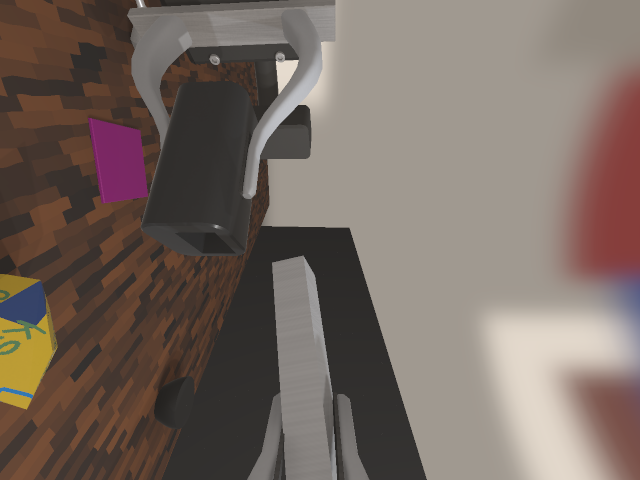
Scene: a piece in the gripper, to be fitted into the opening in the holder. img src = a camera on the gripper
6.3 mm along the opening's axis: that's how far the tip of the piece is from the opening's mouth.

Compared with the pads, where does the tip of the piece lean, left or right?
Left
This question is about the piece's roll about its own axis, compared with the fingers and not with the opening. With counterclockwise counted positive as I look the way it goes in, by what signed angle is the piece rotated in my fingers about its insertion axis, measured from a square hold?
13°
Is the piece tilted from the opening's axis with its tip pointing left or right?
Left
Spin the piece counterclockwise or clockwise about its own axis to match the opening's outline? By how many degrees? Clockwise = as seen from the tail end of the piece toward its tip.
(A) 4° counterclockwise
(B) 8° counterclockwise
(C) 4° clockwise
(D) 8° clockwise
D
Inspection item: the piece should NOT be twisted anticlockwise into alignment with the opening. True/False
True
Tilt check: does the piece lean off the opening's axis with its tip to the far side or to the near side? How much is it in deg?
Far side, 11°
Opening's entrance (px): [208, 243]
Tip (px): [294, 269]
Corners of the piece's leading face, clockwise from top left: [272, 262], [303, 255], [314, 275], [287, 281]
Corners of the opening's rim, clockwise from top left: [174, 232], [214, 232], [236, 253], [202, 253]
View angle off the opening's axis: 71°
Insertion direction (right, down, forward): [0.01, -0.93, 0.37]
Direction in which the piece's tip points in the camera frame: [-0.14, -0.85, 0.51]
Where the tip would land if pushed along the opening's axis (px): [295, 251]
